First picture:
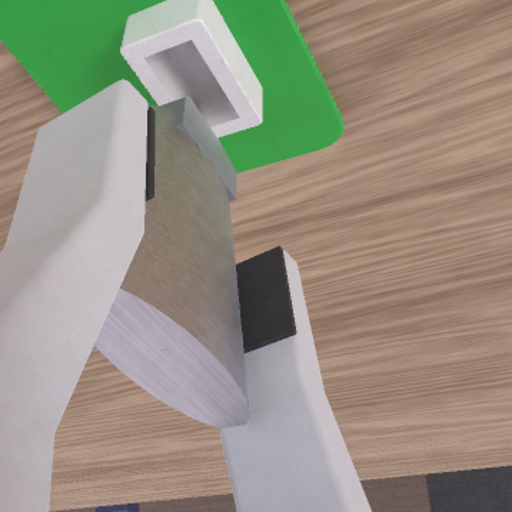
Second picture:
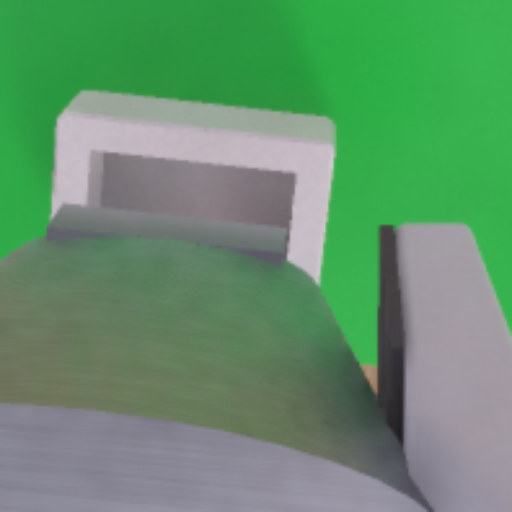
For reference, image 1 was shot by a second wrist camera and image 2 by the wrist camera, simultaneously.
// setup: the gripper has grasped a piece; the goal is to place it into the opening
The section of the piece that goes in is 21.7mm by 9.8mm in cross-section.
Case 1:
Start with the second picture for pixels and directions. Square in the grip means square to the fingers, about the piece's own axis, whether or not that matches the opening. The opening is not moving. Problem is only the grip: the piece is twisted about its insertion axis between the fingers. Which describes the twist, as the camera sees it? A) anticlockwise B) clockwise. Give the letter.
B
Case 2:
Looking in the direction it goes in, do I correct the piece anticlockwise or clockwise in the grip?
anticlockwise
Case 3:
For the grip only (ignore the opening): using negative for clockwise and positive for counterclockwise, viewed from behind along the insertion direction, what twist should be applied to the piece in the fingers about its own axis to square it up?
7°
